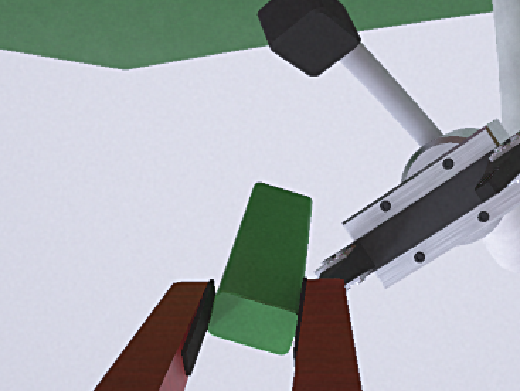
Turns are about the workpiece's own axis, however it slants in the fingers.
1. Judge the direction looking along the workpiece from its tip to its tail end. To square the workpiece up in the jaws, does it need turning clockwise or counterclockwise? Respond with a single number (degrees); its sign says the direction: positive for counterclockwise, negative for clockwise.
-20
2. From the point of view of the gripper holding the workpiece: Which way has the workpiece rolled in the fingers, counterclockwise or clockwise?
clockwise
